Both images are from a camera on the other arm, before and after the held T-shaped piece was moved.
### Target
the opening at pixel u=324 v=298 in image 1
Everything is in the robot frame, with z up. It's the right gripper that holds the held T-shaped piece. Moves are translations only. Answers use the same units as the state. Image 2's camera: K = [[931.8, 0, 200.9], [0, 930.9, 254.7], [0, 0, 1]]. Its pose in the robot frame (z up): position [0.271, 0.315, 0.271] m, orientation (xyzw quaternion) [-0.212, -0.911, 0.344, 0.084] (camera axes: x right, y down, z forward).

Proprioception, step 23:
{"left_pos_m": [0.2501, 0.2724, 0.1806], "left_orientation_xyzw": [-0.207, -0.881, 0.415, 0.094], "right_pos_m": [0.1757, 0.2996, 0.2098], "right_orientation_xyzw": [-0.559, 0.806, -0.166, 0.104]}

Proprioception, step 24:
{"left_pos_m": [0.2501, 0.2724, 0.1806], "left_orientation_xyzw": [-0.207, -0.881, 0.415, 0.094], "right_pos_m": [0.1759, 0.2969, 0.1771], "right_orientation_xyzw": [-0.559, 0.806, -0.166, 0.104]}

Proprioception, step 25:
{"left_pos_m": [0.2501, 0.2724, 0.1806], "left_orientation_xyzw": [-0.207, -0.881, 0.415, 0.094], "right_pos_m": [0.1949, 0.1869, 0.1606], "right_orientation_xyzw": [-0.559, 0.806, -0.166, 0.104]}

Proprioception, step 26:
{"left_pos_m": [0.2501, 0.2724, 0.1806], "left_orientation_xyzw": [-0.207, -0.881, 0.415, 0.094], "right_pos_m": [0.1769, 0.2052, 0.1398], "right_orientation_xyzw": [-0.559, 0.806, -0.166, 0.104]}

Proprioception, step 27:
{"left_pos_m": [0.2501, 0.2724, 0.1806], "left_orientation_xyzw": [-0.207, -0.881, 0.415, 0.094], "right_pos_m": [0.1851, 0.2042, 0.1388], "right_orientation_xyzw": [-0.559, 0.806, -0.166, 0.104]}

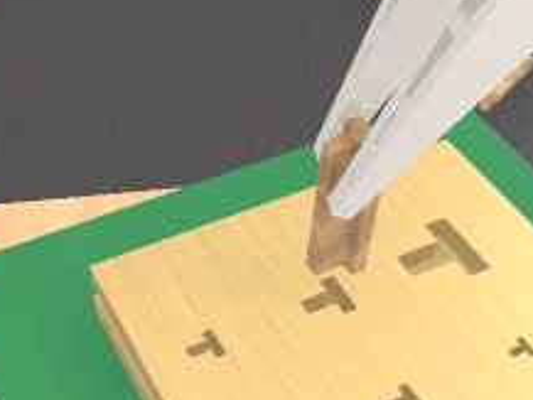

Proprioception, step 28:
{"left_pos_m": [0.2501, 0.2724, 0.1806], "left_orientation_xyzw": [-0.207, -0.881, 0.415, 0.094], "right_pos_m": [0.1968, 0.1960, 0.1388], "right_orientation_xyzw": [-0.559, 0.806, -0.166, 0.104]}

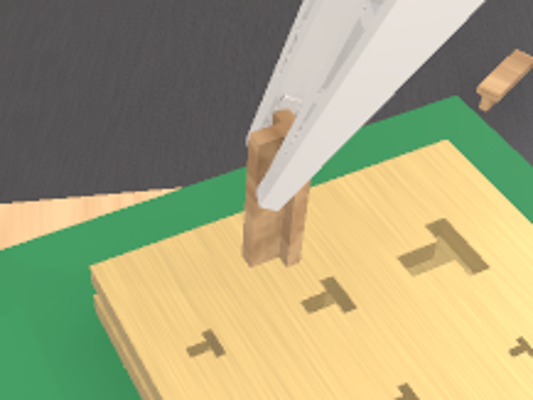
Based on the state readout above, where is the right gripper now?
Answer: [0.1968, 0.1960, 0.1388]

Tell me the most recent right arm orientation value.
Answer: [-0.559, 0.806, -0.166, 0.104]

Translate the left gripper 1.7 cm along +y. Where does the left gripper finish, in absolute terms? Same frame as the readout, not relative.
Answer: [0.2501, 0.2894, 0.1806]
